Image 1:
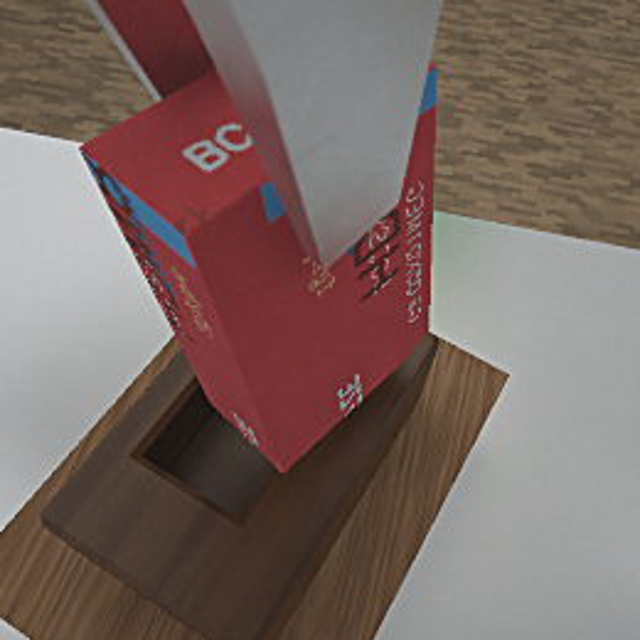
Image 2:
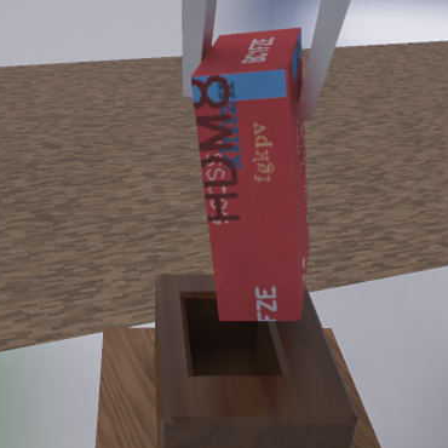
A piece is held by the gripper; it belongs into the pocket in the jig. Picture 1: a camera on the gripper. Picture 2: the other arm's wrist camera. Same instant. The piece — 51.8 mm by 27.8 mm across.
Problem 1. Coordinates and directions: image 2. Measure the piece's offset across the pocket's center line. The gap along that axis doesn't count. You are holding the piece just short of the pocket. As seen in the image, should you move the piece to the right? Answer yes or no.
No

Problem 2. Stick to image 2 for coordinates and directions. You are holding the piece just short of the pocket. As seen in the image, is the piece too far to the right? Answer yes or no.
Yes

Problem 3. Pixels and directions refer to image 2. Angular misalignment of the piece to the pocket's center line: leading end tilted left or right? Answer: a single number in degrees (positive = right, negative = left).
9

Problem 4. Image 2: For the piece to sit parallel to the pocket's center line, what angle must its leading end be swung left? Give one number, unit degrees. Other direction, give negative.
9

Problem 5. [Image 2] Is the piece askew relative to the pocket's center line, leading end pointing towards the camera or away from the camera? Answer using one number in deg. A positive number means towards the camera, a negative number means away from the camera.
-1

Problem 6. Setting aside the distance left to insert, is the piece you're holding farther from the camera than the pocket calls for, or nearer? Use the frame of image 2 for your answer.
Farther

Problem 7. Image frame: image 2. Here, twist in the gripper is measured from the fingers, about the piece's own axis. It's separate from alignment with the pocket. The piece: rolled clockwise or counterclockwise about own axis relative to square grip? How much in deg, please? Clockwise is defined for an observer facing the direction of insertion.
0°

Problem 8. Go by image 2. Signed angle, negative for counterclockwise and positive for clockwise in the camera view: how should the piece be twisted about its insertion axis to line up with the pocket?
-14°

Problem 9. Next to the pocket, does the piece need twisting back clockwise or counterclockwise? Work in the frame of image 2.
counterclockwise
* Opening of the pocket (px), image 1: [253, 398]
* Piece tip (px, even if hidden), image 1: [322, 369]
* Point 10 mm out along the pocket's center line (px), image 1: [250, 383]
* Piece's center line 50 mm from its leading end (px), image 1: [294, 240]
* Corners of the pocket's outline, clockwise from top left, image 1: [264, 300], [353, 350], [239, 516], [139, 453]
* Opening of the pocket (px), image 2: [230, 330]
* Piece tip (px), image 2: [267, 284]
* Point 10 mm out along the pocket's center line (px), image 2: [232, 306]
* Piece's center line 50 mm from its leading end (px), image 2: [257, 153]
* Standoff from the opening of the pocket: 12.3 mm
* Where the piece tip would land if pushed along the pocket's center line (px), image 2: [263, 313]
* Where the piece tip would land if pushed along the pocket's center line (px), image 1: [321, 389]

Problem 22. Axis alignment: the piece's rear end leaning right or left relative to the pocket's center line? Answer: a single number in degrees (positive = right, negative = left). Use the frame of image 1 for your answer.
-7

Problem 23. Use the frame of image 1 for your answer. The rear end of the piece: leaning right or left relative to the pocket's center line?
Left

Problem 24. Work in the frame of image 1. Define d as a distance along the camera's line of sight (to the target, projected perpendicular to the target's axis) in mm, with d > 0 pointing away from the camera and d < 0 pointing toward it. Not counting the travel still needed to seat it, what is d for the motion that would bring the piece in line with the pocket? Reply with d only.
-1.4

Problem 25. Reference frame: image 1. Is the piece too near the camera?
No
